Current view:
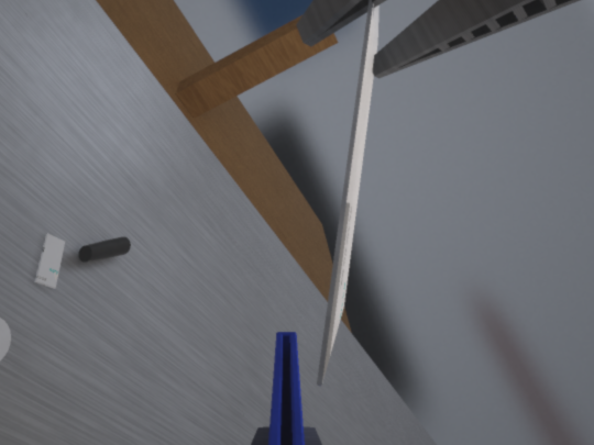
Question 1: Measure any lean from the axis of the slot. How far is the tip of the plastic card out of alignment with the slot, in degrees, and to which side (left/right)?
10 degrees, left
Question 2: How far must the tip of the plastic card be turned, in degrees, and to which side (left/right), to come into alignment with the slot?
10 degrees, right
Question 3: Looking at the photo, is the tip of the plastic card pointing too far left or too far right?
It's pointing too far left.
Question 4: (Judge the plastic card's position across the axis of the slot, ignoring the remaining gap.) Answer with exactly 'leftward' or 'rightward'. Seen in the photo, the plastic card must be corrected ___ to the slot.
leftward
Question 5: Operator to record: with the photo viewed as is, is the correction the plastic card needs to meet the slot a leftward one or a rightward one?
Leftward
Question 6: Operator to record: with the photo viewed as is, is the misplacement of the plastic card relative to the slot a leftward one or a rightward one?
Rightward
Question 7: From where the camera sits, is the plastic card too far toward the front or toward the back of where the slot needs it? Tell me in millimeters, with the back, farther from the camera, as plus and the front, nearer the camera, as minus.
+2 mm
